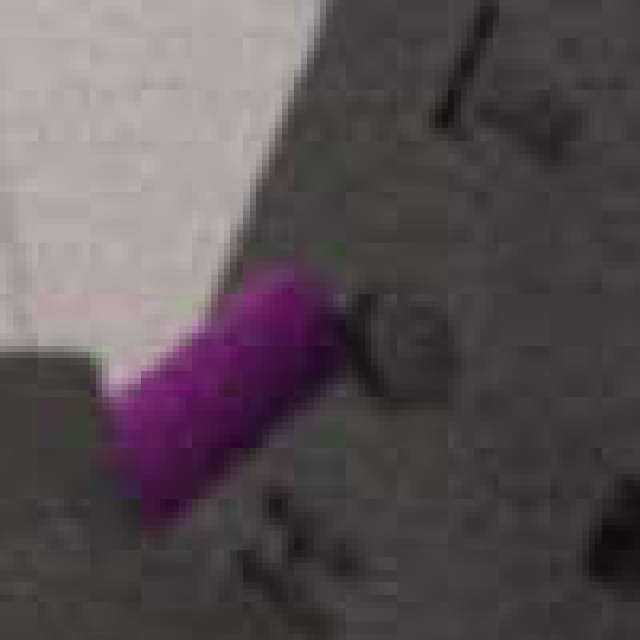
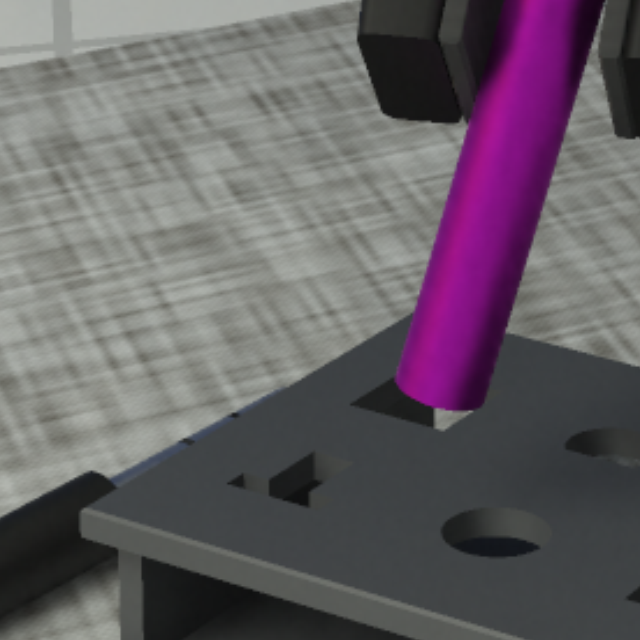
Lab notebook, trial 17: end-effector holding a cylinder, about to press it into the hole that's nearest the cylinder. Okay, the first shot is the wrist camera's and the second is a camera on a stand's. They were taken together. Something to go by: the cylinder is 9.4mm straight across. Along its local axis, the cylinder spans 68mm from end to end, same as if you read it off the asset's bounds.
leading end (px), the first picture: (299, 328)
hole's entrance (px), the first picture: (401, 352)
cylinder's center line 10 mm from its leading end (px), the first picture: (218, 396)
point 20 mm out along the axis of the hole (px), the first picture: (245, 422)
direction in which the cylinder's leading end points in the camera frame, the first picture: [0.68, -0.54, 0.50]
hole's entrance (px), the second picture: (496, 532)
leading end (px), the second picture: (440, 388)
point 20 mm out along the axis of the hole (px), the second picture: (500, 353)
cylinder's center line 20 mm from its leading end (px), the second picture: (492, 212)
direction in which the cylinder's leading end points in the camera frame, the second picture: [-0.29, 0.89, 0.34]
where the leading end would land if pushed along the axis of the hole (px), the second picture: (438, 522)
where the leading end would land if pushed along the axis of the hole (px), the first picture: (415, 281)
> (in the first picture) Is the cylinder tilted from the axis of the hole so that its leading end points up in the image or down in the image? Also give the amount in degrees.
13° up
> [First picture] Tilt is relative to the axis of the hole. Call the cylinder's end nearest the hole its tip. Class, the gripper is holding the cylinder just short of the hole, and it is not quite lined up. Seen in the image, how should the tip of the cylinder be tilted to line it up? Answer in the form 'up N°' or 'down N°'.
down 13°
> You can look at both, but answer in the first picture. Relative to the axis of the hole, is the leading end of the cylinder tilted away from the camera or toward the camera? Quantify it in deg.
6° toward
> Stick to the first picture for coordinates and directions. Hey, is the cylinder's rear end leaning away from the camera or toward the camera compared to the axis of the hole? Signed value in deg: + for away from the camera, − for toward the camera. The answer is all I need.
6
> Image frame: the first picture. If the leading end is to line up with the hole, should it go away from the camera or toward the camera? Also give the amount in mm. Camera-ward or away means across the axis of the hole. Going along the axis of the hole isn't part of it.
4.2 mm away
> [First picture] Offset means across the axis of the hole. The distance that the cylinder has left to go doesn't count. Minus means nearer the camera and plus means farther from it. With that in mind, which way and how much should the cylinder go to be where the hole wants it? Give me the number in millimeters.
+4.2 mm
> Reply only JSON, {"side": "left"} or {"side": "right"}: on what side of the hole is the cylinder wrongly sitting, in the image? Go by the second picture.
{"side": "left"}
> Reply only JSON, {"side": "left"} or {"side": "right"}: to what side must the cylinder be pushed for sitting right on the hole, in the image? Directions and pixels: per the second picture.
{"side": "right"}
